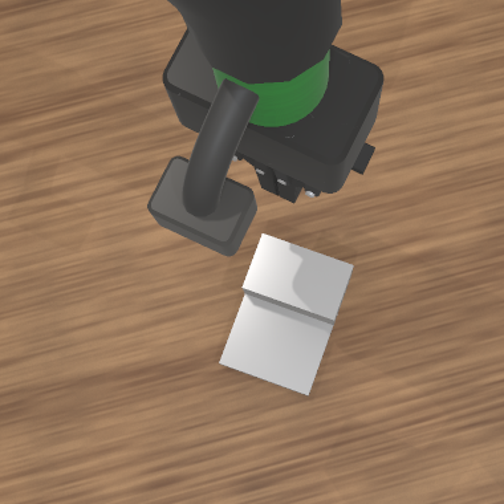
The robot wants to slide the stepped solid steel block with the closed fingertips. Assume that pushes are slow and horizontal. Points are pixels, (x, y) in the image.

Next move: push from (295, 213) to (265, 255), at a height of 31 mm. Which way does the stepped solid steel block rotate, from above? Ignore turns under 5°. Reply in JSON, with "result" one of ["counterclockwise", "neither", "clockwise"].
{"result": "counterclockwise"}
